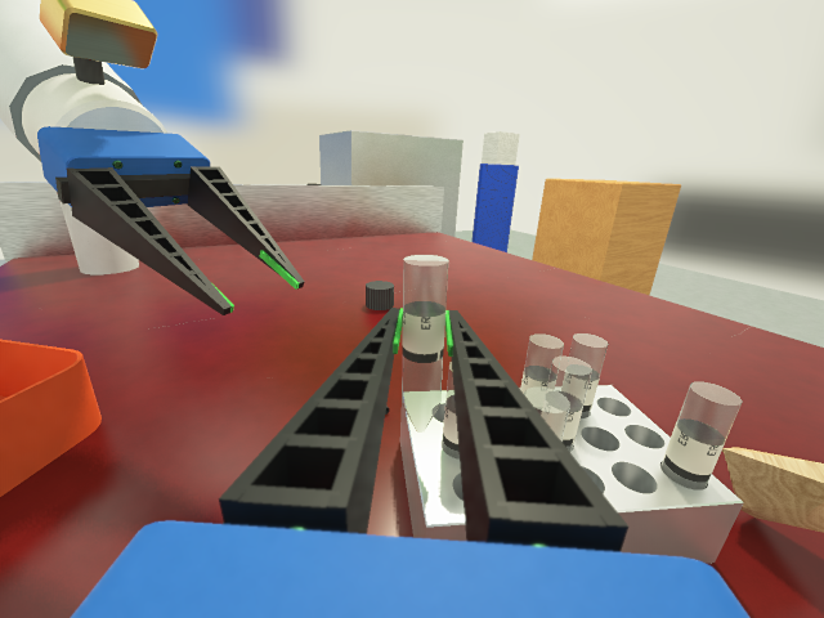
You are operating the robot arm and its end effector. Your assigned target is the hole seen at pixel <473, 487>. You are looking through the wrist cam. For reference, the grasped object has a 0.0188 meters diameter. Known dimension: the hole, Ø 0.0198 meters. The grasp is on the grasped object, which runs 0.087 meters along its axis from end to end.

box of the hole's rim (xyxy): [452, 470, 495, 505]
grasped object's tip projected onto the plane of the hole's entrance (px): (418, 455)
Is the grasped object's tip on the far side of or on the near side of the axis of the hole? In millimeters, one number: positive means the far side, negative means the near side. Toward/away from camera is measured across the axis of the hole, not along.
+14.0
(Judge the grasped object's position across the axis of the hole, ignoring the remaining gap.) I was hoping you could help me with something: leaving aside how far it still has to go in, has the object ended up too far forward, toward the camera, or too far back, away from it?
back
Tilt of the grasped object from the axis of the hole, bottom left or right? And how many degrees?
right, 1.4 deg
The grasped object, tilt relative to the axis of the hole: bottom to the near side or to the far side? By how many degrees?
far side, 0.6 deg
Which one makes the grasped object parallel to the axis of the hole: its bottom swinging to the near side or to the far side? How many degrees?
near side, 0.6 deg
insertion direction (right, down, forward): [-0.04, 0.94, 0.35]
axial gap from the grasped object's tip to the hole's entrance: 16.6 mm
